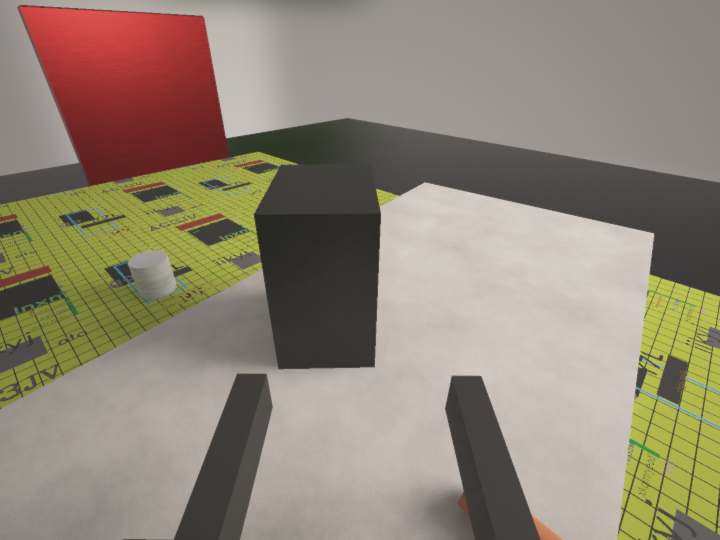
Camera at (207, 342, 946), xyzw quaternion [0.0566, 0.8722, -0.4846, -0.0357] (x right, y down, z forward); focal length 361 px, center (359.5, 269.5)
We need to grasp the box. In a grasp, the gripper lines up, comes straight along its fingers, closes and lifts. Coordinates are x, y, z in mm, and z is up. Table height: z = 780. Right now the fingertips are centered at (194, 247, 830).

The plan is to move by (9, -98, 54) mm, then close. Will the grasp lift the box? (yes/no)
yes

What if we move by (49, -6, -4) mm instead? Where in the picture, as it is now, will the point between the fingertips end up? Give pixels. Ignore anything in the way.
(235, 398)

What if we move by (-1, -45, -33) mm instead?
(350, 364)

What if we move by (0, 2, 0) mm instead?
(359, 394)

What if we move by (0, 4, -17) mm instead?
(360, 424)

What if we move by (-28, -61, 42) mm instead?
(400, 224)

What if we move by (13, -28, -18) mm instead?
(324, 371)

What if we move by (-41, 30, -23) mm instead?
(478, 484)
